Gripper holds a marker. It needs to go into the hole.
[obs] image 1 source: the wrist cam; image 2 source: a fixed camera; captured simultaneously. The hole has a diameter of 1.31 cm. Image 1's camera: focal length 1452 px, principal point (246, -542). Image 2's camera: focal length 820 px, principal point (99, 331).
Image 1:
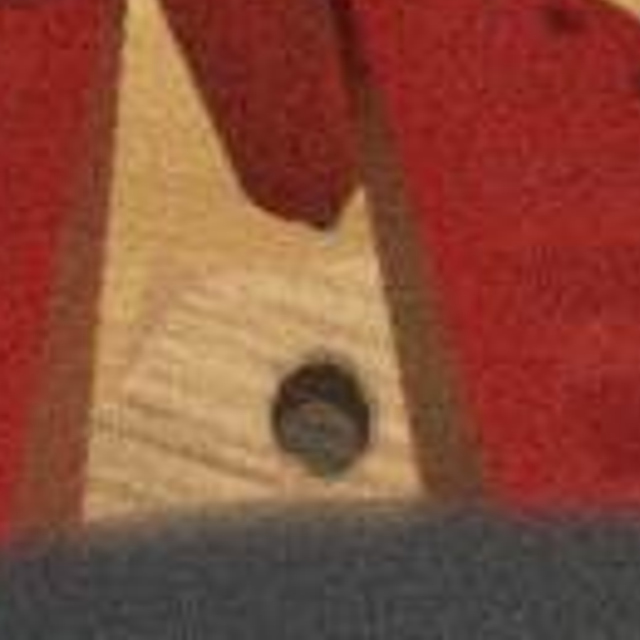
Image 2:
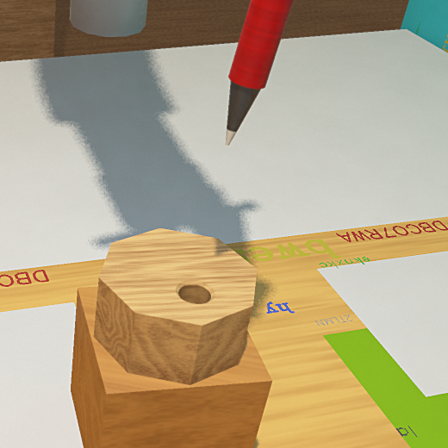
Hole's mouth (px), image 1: (320, 416)
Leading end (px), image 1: (329, 230)
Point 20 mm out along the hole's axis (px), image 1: (324, 374)
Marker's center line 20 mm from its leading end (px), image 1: (304, 156)
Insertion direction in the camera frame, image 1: [0.01, 0.71, 0.70]
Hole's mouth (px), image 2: (195, 291)
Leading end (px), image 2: (227, 144)
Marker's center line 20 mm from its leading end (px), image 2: (244, 88)
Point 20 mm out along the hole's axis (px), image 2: (203, 250)
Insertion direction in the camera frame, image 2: [-0.07, 0.76, 0.64]
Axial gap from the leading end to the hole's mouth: 65.0 mm
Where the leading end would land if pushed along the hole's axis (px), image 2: (198, 294)
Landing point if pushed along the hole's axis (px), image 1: (316, 399)

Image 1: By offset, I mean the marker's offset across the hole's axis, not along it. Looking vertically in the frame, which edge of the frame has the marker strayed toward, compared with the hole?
The top edge

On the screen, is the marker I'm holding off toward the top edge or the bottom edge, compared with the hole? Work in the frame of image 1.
top

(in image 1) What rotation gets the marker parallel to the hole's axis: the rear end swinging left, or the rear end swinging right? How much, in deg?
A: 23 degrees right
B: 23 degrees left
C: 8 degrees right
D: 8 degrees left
C

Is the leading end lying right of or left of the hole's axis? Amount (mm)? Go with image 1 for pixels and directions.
0.5 mm left

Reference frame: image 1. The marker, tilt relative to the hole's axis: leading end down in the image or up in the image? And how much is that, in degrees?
0 degrees

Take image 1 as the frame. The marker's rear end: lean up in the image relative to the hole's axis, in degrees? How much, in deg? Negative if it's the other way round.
0
